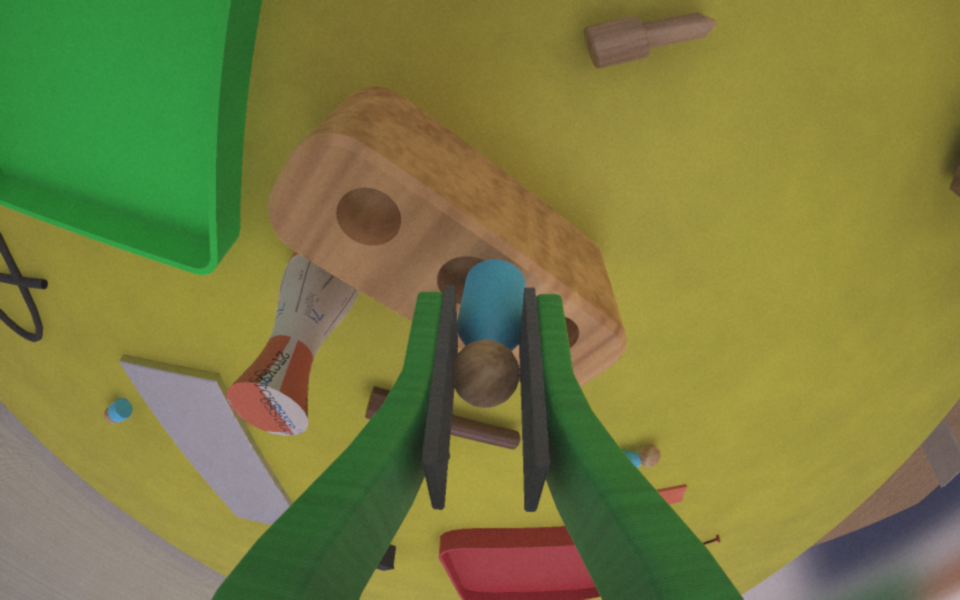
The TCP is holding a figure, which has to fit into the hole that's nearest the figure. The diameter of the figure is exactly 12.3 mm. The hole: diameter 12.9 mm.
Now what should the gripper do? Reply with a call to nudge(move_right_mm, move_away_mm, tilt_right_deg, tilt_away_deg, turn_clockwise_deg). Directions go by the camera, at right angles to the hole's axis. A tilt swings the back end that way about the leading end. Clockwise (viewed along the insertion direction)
nudge(-5.7, 0.4, 4, 4, 0)
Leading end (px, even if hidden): (495, 283)
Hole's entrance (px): (467, 281)
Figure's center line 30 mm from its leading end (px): (482, 395)
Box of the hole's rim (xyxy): [436, 256, 499, 305]
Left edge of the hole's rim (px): (436, 280)
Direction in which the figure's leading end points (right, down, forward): [0.09, -0.58, 0.81]

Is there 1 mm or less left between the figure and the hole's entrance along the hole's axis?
Yes
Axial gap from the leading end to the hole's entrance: 0.7 mm
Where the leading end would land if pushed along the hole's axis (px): (495, 281)
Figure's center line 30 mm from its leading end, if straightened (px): (494, 404)
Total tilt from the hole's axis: 5.3°
